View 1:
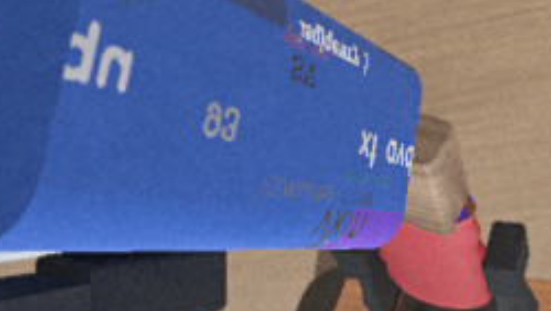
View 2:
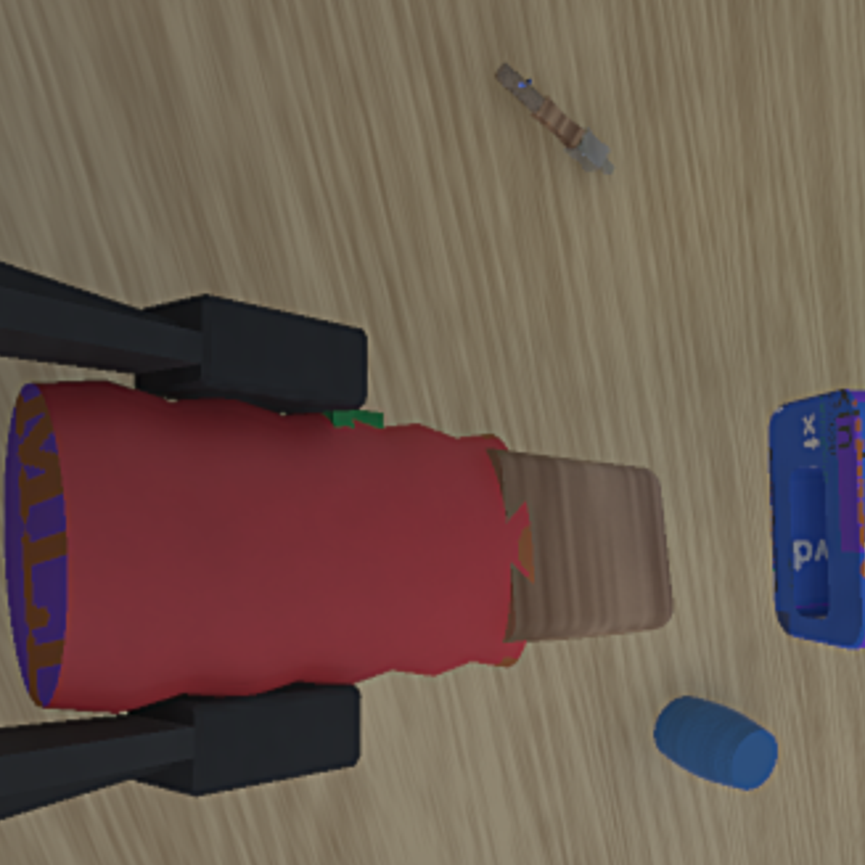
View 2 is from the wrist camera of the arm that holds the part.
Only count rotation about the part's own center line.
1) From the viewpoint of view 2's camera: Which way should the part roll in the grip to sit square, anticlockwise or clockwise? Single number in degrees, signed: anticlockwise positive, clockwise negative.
-9.1

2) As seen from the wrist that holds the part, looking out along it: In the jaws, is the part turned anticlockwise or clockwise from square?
Anticlockwise
